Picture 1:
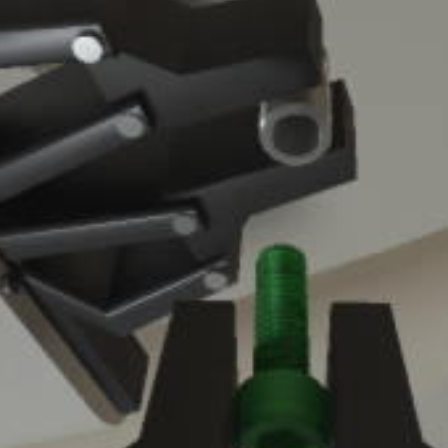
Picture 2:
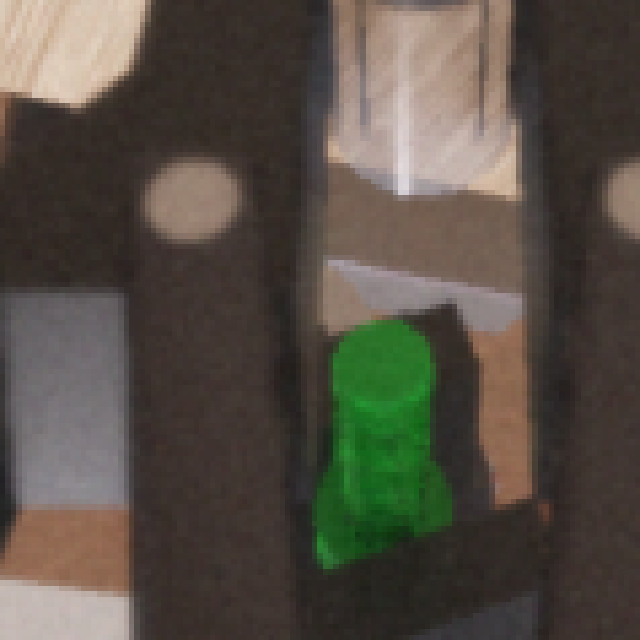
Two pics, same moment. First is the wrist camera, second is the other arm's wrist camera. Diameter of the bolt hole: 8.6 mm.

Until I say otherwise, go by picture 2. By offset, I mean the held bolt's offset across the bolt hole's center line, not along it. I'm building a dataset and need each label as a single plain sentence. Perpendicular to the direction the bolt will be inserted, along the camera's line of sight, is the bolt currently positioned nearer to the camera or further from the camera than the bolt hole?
It is positioned nearer to the camera.

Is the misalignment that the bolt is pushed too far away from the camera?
No

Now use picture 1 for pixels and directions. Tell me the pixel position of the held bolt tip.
(281, 261)

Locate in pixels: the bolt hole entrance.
(296, 135)

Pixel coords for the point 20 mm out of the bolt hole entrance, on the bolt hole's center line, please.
(296, 207)

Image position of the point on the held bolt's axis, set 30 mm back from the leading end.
(281, 415)

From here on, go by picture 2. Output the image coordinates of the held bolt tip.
(383, 362)

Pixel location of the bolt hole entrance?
(422, 121)

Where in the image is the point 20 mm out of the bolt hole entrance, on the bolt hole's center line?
(422, 270)

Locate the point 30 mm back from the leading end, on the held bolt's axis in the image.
(383, 519)

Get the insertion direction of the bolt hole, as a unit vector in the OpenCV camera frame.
[0.00, -0.68, -0.73]

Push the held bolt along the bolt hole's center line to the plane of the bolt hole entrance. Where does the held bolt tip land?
(376, 164)

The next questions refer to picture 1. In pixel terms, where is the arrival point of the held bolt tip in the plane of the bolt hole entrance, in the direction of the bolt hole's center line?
(282, 155)
